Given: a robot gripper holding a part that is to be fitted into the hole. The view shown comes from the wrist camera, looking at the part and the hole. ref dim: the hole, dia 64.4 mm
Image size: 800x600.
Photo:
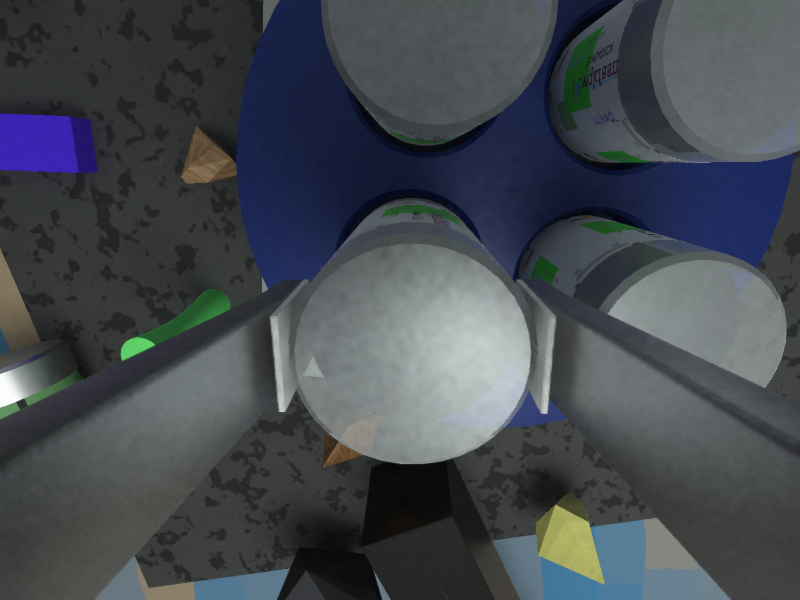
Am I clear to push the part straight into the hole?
Yes. It's lined up and straight, so push it straight in.
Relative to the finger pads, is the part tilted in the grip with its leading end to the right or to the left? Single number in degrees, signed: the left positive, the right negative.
0.0
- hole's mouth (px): (409, 266)
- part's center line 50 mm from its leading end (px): (411, 291)
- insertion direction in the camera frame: [0.02, -0.28, 0.96]
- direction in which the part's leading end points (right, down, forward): [0.02, -0.28, 0.96]
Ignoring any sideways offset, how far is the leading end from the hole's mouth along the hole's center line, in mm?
Can't tell exactly when looking along the axis: roughly 0 to 20 mm. A side view would settle it.
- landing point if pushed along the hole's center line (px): (411, 262)
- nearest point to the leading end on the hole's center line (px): (409, 266)
